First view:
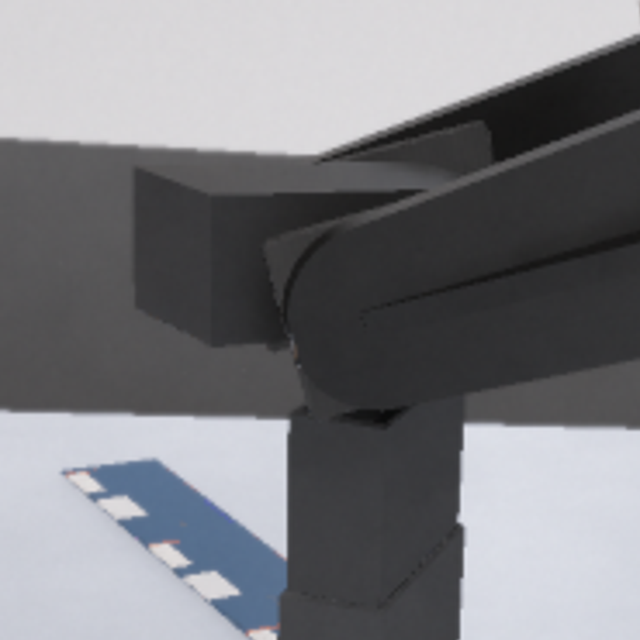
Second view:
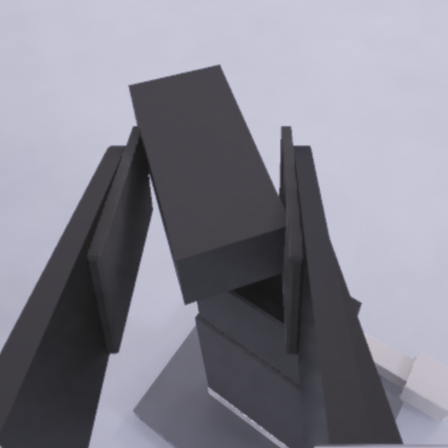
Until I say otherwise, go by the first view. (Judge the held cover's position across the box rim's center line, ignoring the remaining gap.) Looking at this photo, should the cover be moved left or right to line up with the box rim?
It should be moved right.

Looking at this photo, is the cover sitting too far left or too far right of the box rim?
It's sitting too far left.

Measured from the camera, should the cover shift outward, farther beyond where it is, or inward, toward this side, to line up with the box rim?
Outward

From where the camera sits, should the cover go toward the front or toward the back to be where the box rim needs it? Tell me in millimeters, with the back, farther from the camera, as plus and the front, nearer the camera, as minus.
+16 mm
